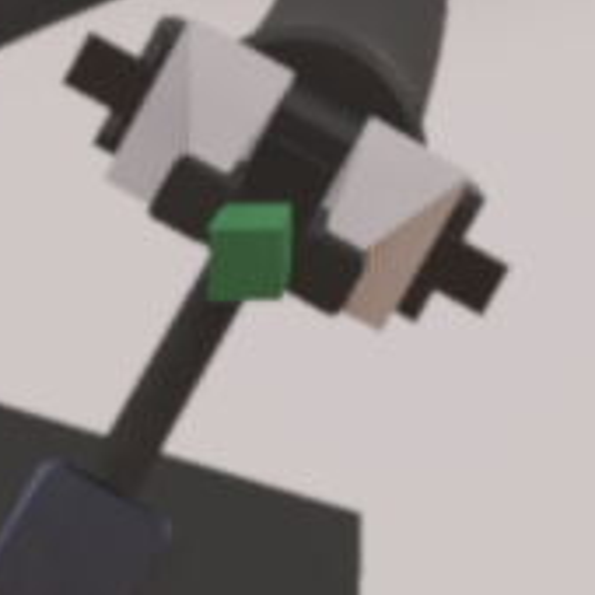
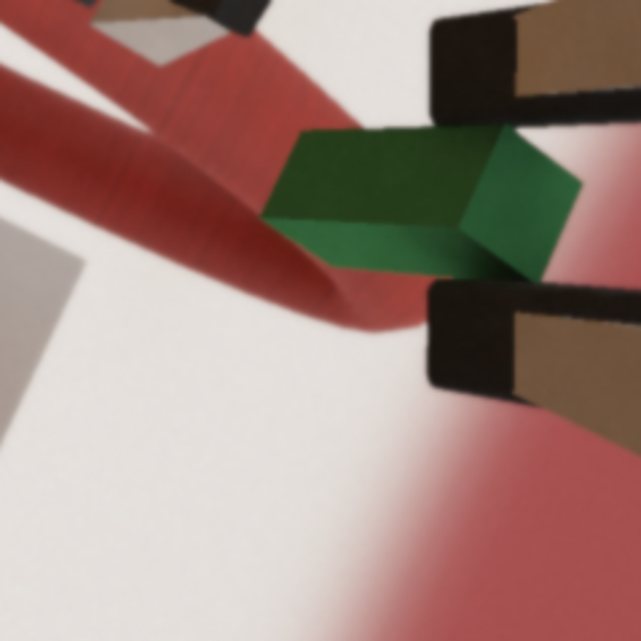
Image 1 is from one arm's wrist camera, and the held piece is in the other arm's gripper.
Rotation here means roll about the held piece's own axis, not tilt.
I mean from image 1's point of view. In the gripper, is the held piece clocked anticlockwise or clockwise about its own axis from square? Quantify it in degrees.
Anticlockwise, 29 degrees
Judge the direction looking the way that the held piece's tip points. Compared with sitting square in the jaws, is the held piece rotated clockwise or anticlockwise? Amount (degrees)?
Clockwise, 29 degrees
